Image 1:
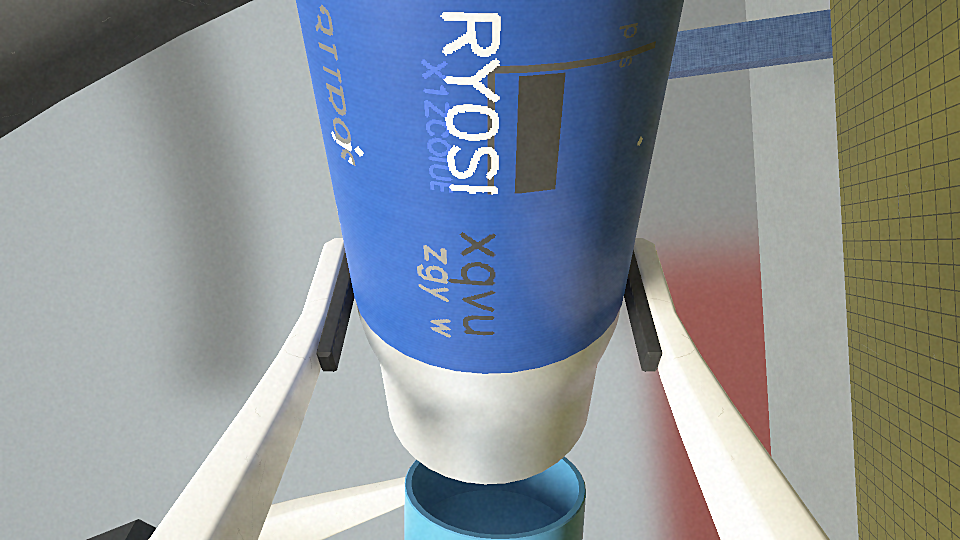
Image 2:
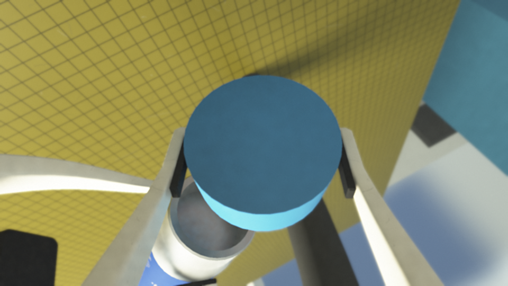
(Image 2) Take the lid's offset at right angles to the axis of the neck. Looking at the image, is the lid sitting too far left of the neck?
No
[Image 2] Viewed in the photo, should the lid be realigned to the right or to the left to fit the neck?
Left
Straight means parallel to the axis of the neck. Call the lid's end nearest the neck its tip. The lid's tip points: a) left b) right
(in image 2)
b
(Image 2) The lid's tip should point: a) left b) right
a
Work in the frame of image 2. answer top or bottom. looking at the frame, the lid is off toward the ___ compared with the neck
top
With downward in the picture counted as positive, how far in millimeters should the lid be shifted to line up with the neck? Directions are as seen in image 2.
+3 mm
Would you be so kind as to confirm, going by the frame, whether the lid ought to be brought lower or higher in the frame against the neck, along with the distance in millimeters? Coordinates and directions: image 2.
Lower, 3 mm
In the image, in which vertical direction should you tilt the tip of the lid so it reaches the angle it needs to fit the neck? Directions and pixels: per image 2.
Down
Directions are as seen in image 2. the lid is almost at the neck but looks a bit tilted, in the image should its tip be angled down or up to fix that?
its tip should be angled down.
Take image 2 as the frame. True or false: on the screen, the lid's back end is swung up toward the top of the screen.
False
